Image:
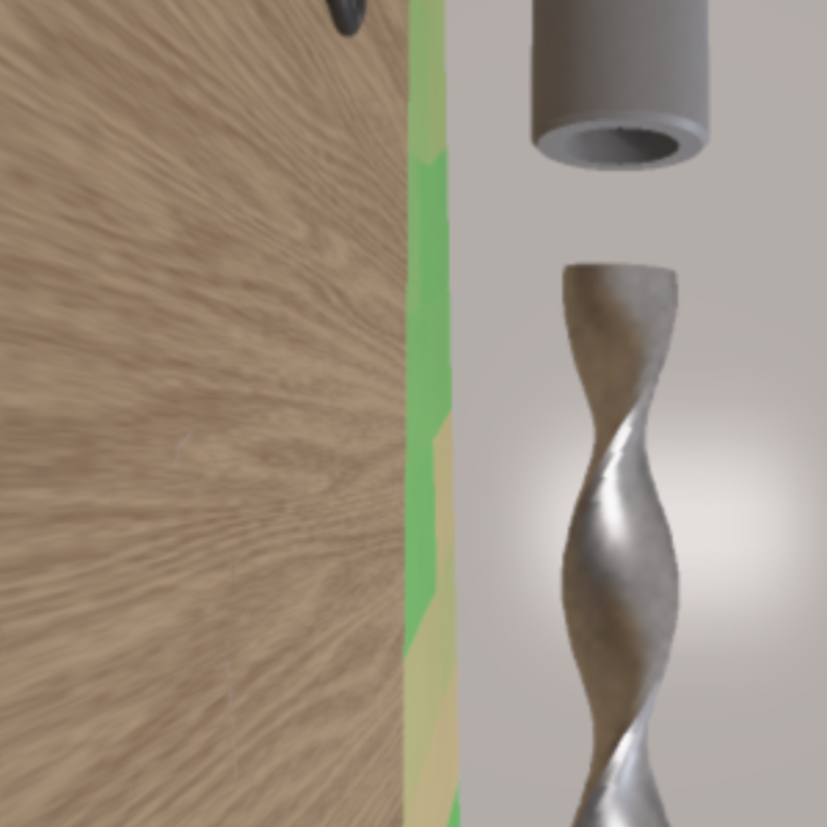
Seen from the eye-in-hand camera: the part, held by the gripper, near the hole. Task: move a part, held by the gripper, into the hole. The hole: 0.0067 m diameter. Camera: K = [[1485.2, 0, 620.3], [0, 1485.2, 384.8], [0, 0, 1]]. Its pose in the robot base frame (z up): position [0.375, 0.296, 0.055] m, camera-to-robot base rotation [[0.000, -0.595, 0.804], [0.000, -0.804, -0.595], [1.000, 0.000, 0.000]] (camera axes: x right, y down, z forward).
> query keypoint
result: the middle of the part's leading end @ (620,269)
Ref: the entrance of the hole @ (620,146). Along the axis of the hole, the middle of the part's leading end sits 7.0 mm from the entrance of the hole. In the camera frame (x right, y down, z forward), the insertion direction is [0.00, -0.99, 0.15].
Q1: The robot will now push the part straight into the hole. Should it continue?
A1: Yes. It's lined up and straight, so guide it straight in.
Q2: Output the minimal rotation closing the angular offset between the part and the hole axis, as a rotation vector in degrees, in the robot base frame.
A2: [0, 0, 0]
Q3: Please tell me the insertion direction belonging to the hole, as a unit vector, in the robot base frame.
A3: [0.71, 0.70, 0.00]
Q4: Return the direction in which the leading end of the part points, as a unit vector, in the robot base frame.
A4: [0.71, 0.70, 0.00]
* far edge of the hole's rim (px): (620,164)
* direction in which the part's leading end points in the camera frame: [0.00, -0.99, 0.15]
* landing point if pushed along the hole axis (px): (620,146)
